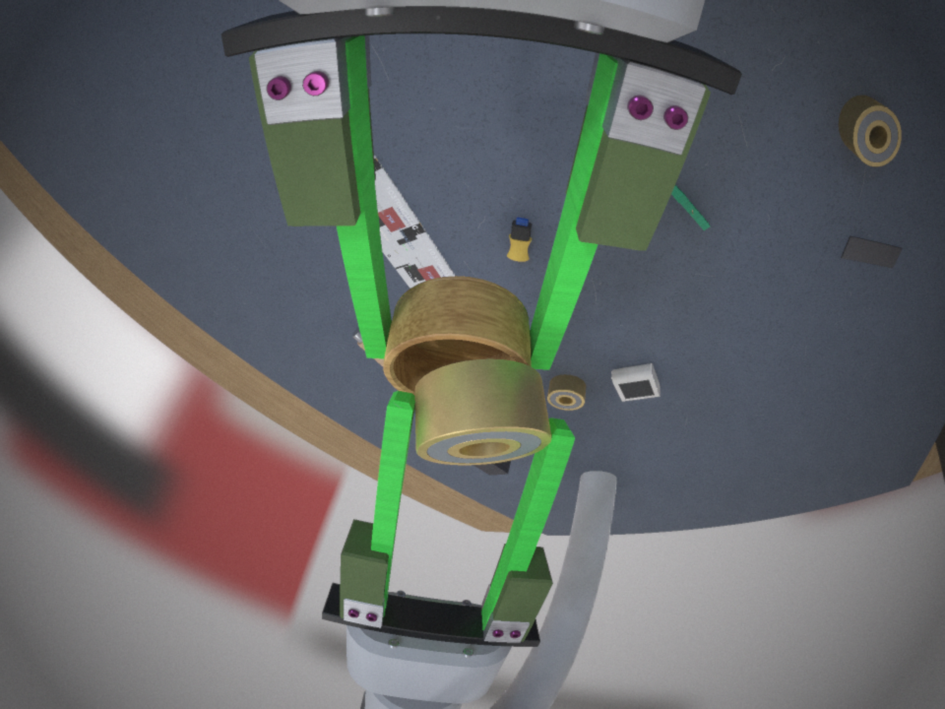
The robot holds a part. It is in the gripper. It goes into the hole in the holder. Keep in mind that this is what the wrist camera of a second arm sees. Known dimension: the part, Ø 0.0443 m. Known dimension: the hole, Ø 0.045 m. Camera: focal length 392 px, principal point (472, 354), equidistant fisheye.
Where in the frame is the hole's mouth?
(456, 378)
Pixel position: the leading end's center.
(478, 389)
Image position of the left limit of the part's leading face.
(415, 393)
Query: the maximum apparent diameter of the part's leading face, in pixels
127 px
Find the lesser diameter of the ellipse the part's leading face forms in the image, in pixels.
52 px
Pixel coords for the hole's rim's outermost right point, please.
(520, 382)
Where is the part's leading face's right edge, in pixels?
(540, 385)
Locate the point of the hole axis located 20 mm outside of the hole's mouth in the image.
(452, 431)
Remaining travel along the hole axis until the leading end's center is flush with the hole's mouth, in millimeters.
3 mm
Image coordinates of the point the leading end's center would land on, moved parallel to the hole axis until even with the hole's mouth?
(479, 381)
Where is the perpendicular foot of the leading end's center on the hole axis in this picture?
(456, 386)
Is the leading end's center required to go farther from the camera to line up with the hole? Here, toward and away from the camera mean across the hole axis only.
No
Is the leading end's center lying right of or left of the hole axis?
Right
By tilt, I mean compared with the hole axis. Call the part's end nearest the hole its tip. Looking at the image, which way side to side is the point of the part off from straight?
Left
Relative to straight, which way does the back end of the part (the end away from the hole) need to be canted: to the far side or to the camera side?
Camera side
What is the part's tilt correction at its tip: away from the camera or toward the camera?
The tip needs 4° away from the camera.
